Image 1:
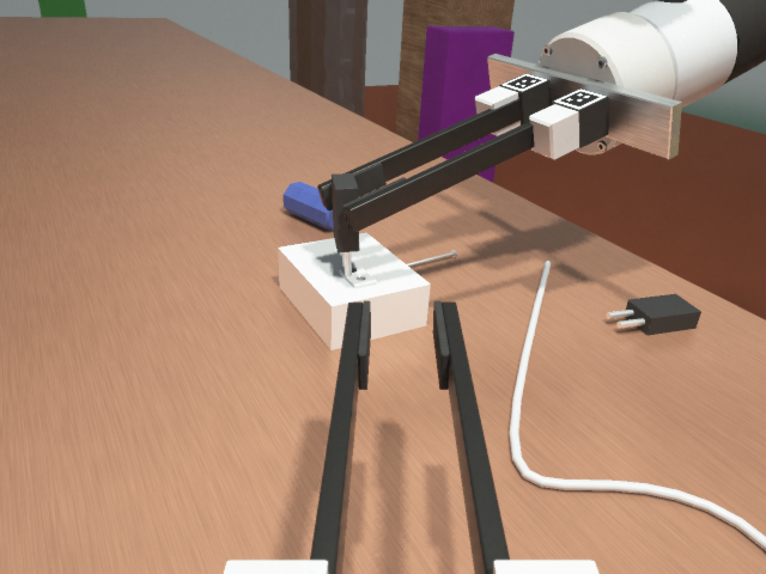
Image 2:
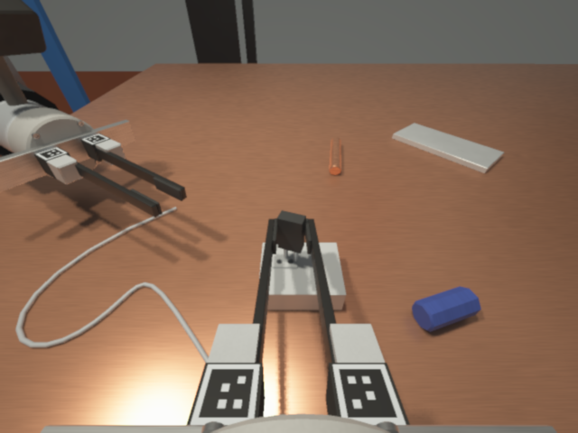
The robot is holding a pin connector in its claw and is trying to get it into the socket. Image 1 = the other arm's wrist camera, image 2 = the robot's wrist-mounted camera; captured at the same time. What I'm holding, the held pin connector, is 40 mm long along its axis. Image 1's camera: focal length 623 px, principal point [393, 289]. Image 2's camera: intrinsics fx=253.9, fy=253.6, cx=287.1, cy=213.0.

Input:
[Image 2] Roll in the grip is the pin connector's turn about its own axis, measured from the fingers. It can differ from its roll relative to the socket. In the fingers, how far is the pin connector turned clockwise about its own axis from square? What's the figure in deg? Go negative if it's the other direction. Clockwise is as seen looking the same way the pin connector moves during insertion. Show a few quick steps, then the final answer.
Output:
Across its leading end, its midline runs from [283, 256] to [297, 260]
Square in the fingers, that would run from [283, 258] to [298, 258]
So it's rolled about 20° clockwise
So: 20
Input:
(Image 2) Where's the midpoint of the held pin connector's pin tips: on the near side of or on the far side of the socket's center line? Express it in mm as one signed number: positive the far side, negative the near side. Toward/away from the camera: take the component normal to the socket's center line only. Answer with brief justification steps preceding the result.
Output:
Image 2: leading end at [290, 258], socket at [285, 261]
Image 1: leading end at [347, 269], socket at [356, 273]
Let g be the gap along the axis, d the offset away from image 2's camera, and s the offset to the right in image 2
s ≈ 4.2 mm
In image 2 it looks 2.0 mm out along the axis: 0.61 g + 0.79 d - 0.01 s = 2.0
In image 1 it looks 1.5 mm out along the axis: 0.89 g - 0.21 d + 0.41 s = 1.5
Solving: g = 0.3 mm, d = 2.3 mm
So: 2.3
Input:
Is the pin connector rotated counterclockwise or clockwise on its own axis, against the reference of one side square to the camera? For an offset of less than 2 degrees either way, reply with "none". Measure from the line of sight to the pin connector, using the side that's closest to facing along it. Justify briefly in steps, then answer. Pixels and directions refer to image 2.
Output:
Across its leading end, its midline runs from [283, 256] to [297, 260]
Square to the camera, that would run from [283, 258] to [298, 258]
So it's rolled about 18° clockwise
So: clockwise
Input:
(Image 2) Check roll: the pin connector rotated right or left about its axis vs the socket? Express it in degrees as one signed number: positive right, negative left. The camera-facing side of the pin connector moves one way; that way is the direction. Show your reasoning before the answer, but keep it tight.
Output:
Across its leading end, its midline runs from [283, 256] to [297, 260]
Matched to the socket, that would run from [283, 258] to [298, 258]
So it's rolled about 20° left
So: -20
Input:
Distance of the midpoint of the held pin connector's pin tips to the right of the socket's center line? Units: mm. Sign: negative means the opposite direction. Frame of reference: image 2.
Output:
4.2
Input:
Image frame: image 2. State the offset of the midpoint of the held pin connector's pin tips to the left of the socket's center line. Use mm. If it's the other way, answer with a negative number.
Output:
-4.2
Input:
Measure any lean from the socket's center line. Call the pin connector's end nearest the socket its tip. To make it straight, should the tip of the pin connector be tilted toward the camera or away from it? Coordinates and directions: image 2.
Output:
The tip should be tilted 3° away from the camera.
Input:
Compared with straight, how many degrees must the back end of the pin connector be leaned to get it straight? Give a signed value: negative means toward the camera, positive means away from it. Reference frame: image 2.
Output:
-3°
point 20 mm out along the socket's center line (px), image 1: [357, 230]
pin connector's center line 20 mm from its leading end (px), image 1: [345, 227]
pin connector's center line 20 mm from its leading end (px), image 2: [291, 239]
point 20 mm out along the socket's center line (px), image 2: [284, 243]
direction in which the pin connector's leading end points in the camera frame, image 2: [0.00, 0.78, 0.63]
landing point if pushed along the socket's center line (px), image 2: [290, 258]
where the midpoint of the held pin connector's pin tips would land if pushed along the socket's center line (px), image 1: [346, 270]
